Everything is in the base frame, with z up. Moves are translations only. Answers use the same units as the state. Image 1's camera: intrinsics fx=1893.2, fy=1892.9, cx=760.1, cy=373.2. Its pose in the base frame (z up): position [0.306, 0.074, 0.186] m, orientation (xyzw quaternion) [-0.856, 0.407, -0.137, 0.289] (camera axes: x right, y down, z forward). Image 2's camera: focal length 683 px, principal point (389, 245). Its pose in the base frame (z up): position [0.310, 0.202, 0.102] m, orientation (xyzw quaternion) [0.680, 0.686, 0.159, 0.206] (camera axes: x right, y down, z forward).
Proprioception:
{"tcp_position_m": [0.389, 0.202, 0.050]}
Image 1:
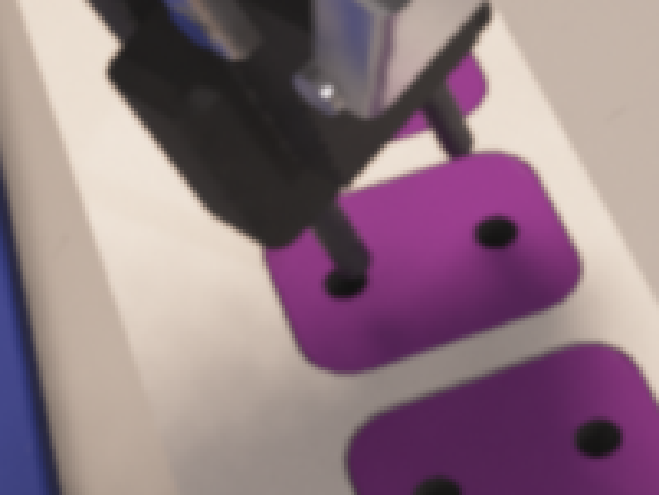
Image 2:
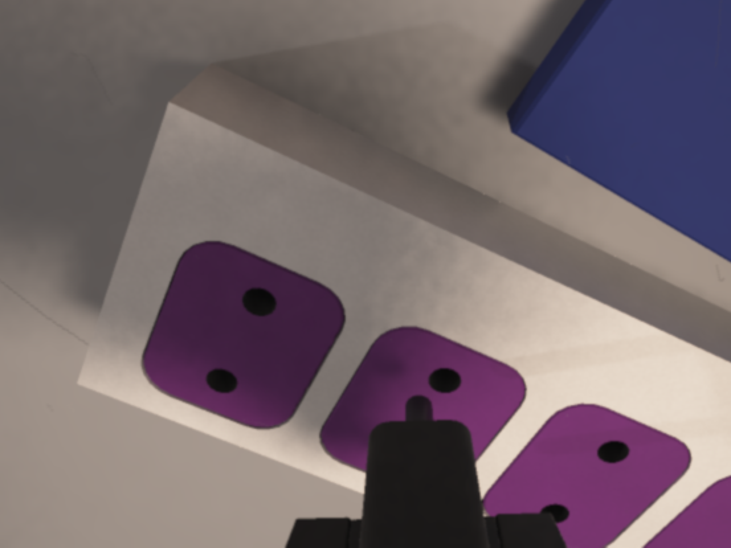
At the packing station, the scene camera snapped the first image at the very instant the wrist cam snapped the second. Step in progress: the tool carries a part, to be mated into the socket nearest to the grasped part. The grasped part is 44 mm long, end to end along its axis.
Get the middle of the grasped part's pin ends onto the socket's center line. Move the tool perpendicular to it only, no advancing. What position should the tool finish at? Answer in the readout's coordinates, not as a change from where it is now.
[0.389, 0.202, 0.050]
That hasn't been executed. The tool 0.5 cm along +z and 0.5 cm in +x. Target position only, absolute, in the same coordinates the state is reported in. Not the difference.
[0.394, 0.202, 0.055]
